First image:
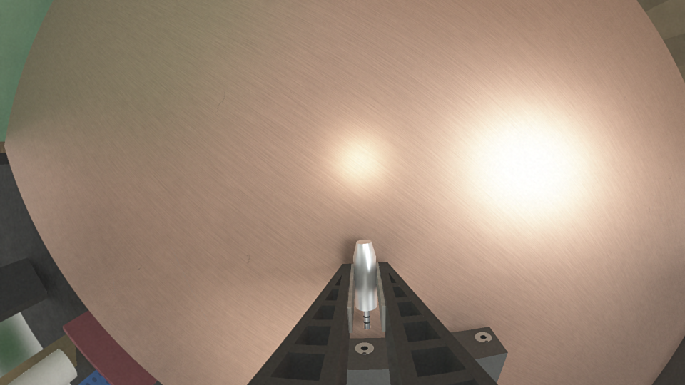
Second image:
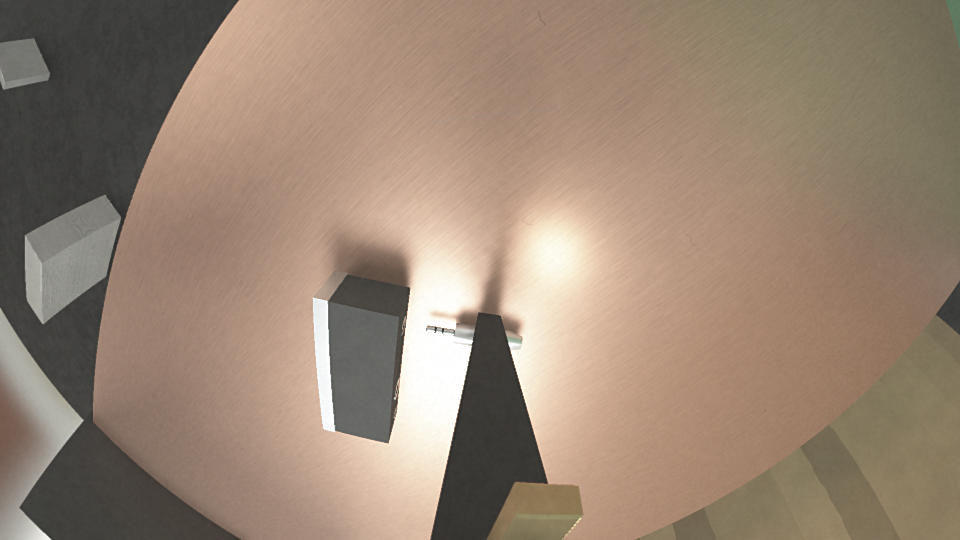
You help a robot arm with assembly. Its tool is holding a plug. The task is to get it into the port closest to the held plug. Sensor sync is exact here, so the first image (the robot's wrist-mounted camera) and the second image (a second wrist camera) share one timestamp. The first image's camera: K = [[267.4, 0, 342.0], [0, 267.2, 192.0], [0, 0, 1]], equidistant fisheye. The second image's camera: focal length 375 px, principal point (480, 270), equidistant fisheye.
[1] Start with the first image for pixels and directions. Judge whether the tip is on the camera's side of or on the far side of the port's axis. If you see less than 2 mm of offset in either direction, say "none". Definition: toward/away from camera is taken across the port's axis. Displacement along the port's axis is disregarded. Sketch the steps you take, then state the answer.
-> The first image: tip at (367, 328), port at (364, 348)
The second image: tip at (426, 328), port at (403, 325)
Let g be the gap along the axis, d the offset away from the first image's camera, and s the offset to the right in the first image
s ≈ 1.2 mm
In the first image it looks 10.4 mm out along the axis: 0.77 g + 0.64 d = 10.4
In the second image it looks 11.1 mm out along the axis: 0.99 g + 0.09 d + 0.06 s = 11.1
Solving: g = 10.8 mm, d = 3.2 mm
Answer: Far side
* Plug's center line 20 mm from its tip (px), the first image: (366, 295)
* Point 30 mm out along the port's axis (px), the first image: (364, 299)
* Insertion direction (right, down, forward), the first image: [0.03, 0.99, 0.11]
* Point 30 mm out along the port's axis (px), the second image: (465, 337)
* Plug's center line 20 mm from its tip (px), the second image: (466, 334)
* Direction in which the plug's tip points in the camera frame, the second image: [-0.99, -0.16, -0.05]
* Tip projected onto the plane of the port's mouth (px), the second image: (404, 323)
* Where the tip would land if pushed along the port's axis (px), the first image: (366, 344)
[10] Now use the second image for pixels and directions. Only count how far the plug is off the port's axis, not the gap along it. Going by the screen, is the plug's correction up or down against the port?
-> The correction is down on the screen.
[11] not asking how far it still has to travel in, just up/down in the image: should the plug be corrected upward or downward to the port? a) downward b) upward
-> a
